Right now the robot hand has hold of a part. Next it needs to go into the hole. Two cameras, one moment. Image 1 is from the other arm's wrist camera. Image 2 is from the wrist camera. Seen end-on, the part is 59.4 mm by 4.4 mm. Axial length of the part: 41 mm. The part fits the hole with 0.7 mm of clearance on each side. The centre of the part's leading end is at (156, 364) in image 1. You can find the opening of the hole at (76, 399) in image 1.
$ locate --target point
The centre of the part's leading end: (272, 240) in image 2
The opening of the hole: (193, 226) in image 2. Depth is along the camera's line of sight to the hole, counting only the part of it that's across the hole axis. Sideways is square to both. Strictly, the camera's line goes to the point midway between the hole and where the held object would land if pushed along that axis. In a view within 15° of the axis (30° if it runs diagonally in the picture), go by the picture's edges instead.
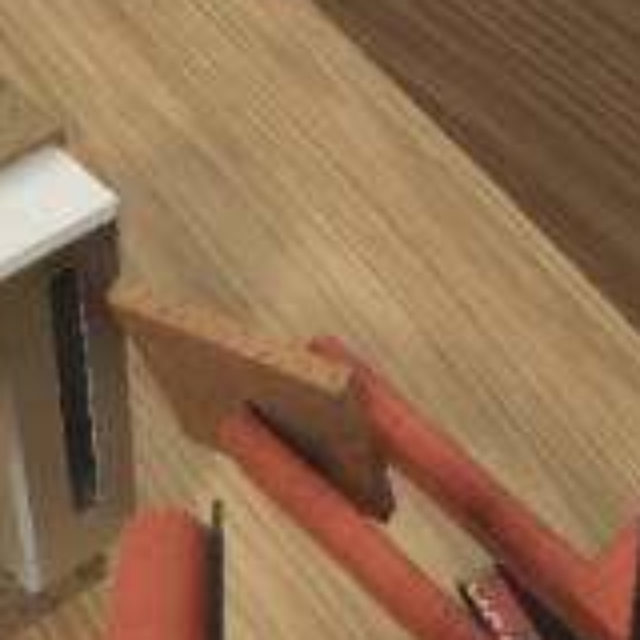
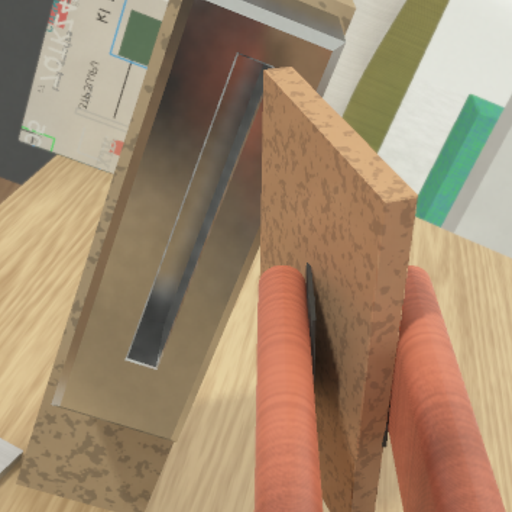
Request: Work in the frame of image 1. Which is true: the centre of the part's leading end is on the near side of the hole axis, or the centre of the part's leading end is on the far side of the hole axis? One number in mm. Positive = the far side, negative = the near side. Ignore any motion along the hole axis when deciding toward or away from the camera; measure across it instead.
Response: 0.7
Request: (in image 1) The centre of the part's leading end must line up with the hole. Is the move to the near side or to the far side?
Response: Near side
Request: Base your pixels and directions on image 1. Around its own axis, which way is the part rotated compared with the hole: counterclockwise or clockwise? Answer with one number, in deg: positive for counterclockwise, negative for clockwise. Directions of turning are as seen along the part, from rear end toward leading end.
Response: 21.2
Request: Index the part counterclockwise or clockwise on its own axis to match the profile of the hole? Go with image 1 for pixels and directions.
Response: Clockwise
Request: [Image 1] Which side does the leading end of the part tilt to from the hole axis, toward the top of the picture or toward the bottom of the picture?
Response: Down
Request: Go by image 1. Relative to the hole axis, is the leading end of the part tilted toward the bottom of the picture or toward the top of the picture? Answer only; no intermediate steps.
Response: Down
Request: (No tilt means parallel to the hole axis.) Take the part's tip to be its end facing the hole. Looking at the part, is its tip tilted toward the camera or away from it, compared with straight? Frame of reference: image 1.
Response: toward
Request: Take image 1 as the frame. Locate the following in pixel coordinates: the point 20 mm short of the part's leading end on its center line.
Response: (259, 407)
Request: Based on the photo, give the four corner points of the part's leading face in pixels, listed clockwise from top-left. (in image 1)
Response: (117, 275), (200, 419), (189, 439), (104, 298)
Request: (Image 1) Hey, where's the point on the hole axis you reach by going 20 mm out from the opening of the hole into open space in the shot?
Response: (147, 470)
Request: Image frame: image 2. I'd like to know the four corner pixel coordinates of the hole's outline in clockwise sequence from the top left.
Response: (238, 54), (272, 67), (156, 368), (127, 359)
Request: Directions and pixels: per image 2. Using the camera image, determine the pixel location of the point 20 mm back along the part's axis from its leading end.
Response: (318, 307)
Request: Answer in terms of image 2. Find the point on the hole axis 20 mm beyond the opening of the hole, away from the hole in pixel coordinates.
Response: (184, 281)
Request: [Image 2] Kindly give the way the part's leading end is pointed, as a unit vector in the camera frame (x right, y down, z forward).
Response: [-0.34, -0.58, 0.74]
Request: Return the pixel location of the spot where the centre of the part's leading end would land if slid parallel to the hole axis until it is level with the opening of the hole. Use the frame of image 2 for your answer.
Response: (272, 224)
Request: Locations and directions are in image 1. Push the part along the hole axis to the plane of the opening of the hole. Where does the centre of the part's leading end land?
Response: (133, 343)
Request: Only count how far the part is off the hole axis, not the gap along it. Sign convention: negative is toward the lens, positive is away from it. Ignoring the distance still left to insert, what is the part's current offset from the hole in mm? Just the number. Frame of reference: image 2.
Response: -1.7
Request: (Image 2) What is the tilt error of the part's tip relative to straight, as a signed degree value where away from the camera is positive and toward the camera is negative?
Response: -4.9°
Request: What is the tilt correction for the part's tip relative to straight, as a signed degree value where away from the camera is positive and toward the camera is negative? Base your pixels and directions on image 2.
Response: +4.9°
